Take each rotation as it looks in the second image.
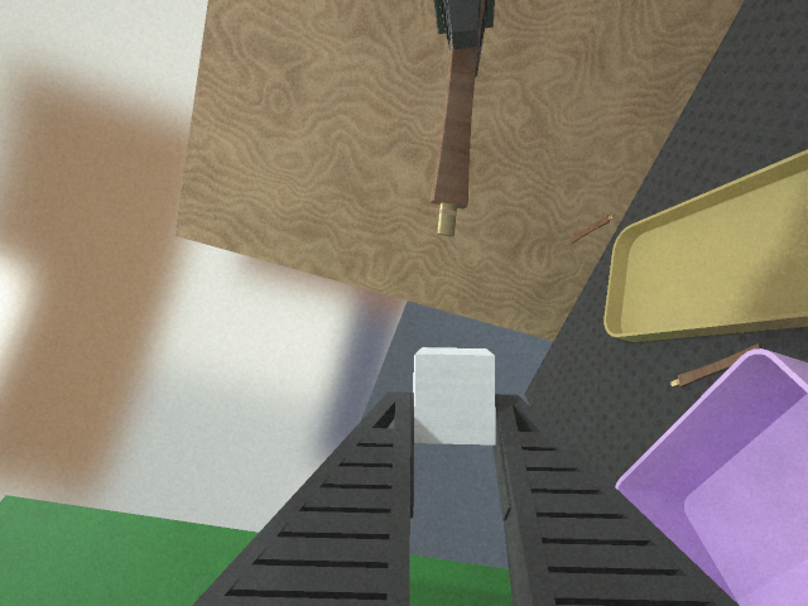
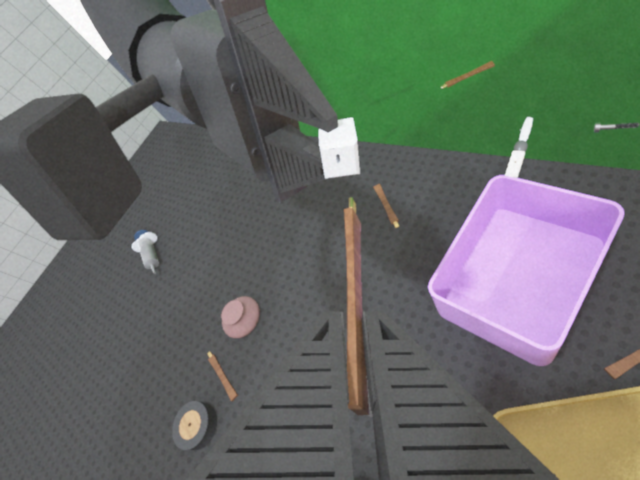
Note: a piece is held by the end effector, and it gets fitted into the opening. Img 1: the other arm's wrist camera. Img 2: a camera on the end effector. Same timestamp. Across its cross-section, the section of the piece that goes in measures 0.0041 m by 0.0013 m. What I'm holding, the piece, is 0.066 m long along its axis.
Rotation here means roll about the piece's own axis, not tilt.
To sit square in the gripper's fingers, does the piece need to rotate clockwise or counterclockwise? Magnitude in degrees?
Clockwise, 24 deg
